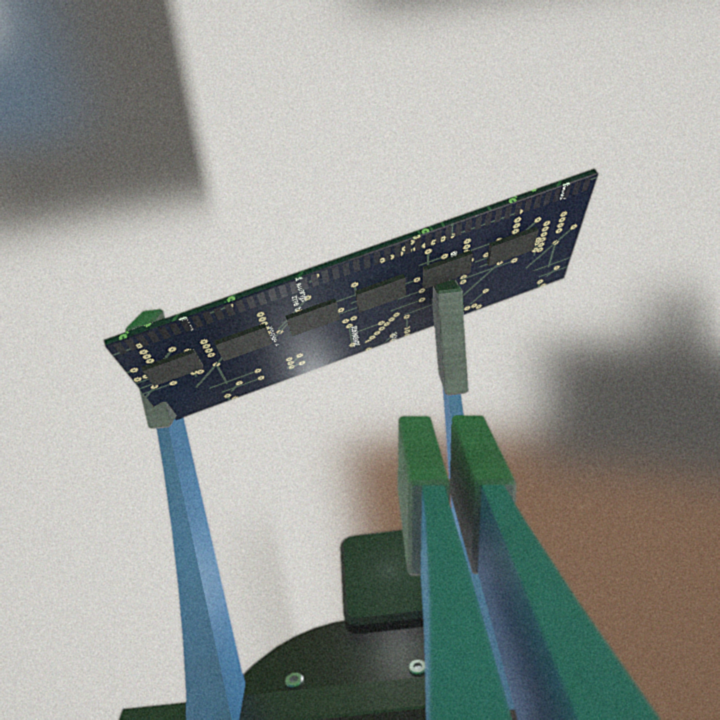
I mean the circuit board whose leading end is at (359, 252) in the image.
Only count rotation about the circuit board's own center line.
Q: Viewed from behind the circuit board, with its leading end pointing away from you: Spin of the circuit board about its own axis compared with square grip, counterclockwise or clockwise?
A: Clockwise
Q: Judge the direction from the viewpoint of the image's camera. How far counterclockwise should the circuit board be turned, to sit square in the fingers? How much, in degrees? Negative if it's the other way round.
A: -15
